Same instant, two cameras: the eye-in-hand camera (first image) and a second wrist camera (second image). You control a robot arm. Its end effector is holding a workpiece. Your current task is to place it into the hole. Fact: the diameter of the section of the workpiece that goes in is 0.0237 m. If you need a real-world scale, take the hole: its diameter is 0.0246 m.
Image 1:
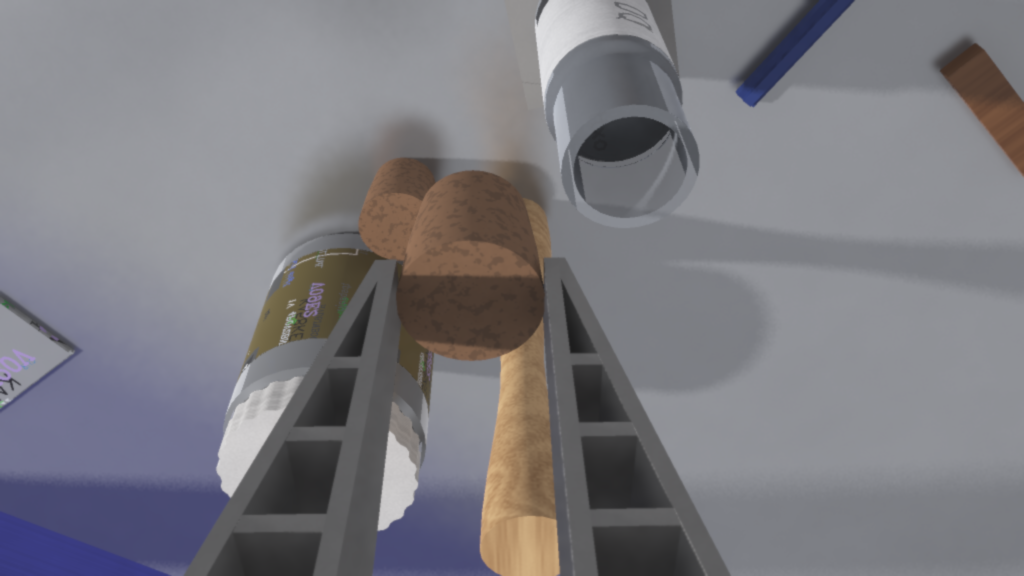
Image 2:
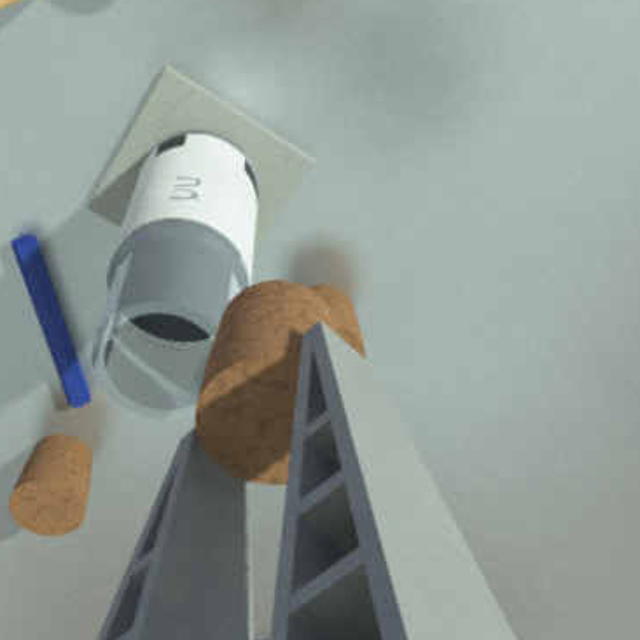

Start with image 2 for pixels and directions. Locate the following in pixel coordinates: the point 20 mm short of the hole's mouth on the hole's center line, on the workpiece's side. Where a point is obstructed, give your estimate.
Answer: (151, 419)
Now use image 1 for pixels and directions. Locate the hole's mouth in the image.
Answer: (630, 169)
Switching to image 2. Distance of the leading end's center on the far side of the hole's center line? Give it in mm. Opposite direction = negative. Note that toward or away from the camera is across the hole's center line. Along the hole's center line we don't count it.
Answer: -25.7
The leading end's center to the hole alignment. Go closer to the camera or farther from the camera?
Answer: Farther
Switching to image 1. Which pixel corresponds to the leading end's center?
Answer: (473, 218)
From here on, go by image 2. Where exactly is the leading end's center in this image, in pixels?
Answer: (278, 331)
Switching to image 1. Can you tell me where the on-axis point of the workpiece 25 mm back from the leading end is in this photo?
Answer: (471, 294)
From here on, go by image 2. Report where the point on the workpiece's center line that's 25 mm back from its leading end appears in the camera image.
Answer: (275, 413)
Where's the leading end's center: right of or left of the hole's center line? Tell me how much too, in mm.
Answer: Right, 21.3 mm
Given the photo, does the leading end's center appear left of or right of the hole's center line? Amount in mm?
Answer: Right, 21.3 mm
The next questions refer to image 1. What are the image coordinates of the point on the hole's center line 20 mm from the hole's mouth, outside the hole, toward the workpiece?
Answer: (642, 217)
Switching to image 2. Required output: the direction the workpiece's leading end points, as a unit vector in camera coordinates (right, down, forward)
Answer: [-0.02, -0.58, 0.81]
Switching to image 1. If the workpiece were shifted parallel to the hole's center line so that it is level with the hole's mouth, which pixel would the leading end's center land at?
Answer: (475, 161)
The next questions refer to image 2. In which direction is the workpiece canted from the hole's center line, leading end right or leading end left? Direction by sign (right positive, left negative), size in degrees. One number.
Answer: 0
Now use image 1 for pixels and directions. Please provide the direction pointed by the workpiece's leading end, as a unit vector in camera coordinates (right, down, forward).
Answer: [-0.02, -0.58, 0.81]
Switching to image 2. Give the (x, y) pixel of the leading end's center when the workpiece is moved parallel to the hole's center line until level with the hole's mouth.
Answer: (280, 270)
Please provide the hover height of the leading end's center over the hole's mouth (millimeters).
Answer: 23.1 mm
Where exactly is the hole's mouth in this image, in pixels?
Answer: (162, 363)
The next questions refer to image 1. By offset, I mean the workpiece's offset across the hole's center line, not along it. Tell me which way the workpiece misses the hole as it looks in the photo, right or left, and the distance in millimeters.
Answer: Left, 32.8 millimeters
